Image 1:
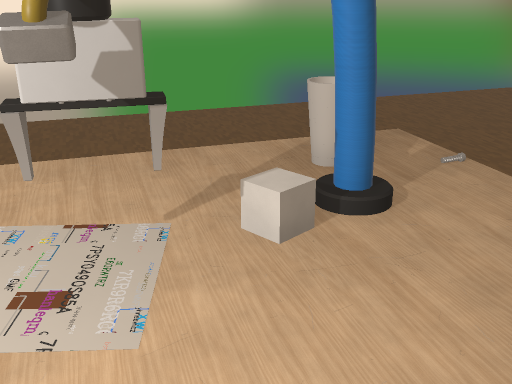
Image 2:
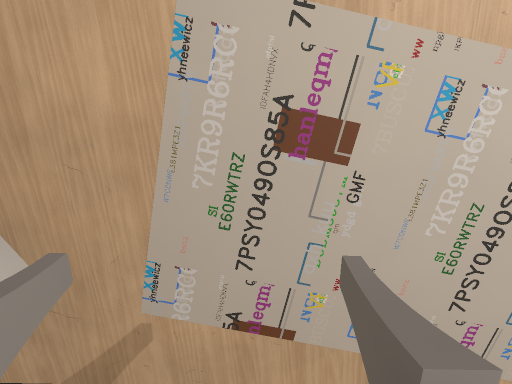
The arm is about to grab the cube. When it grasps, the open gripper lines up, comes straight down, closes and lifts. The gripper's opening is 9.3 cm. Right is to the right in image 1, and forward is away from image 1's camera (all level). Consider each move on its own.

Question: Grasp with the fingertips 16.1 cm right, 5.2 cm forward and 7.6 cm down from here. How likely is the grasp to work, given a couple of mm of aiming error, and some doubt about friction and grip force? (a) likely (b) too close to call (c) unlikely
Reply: c

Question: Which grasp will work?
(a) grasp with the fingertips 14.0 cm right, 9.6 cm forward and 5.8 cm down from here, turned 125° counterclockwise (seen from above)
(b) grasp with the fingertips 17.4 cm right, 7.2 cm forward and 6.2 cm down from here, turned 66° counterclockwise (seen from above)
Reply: (a)

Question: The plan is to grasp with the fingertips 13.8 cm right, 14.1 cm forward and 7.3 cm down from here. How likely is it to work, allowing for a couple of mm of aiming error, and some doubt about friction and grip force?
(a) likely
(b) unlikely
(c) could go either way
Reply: b

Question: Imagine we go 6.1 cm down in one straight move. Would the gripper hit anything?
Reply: No

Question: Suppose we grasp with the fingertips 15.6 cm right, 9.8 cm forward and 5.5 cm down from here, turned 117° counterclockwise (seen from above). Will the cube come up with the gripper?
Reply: Yes

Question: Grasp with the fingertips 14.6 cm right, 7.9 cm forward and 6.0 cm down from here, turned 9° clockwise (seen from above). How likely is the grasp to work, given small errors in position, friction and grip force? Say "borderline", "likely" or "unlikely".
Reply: borderline

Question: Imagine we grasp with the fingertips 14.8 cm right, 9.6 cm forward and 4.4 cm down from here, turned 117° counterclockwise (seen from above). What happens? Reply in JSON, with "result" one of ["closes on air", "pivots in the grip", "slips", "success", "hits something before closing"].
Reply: {"result": "success"}

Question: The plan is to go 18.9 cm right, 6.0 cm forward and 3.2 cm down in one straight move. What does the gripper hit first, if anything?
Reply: Nothing

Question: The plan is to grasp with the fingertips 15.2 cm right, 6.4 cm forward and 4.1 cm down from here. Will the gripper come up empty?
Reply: Yes.

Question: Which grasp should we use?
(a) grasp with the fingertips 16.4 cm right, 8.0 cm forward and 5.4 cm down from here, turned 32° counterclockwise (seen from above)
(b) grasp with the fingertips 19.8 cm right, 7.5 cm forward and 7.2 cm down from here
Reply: (a)

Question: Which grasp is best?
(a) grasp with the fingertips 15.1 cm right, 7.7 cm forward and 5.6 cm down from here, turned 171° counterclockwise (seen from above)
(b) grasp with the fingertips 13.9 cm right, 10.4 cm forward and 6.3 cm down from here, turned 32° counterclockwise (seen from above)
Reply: (b)

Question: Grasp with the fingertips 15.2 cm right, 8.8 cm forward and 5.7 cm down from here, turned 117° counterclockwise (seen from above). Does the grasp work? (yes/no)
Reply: yes

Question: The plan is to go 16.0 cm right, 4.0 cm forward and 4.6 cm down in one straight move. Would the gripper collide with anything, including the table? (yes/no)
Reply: no
